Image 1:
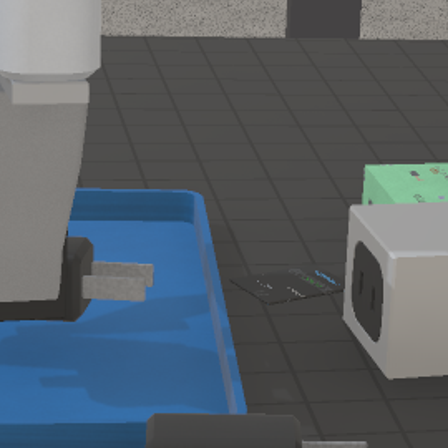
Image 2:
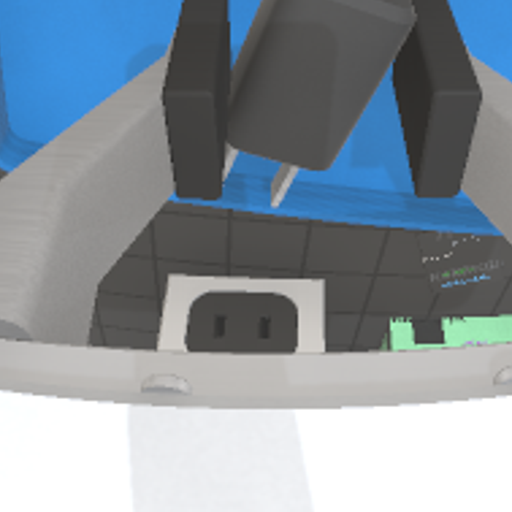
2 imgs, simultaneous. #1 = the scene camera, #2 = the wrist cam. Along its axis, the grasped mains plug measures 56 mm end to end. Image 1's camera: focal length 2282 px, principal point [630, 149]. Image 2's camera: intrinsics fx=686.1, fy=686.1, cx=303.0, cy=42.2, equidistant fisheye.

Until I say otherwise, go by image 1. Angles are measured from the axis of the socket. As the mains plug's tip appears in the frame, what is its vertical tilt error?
Tip tilted down

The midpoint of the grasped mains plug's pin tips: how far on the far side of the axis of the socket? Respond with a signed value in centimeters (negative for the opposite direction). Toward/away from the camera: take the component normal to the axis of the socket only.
0.18

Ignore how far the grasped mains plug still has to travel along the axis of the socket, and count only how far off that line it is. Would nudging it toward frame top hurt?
Yes

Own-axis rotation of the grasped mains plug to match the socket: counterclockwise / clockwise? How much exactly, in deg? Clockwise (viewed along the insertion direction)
2 degrees clockwise

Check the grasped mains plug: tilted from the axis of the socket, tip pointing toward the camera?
Yes

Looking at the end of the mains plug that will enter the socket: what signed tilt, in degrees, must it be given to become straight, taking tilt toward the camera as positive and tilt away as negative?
-20°

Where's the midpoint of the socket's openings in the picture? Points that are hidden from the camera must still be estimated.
[366, 291]

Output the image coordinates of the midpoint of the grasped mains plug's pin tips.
[149, 282]

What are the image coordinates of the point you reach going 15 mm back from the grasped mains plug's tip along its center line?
[95, 279]

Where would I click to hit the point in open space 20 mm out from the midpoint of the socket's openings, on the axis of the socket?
[299, 295]

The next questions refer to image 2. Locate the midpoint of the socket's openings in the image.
[242, 326]

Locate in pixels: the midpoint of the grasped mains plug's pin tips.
[245, 189]

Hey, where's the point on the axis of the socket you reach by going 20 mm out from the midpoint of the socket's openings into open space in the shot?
[238, 286]

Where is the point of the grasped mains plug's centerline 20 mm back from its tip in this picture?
[278, 122]

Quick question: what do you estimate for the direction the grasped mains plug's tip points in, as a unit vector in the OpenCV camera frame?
[-0.38, 0.78, 0.50]

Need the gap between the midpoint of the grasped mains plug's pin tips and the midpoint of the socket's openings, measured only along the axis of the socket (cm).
6.28

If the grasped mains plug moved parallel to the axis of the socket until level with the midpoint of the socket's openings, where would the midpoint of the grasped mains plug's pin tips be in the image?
[254, 340]

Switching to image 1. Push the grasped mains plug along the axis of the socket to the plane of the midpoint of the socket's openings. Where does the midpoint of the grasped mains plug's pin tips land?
[364, 272]
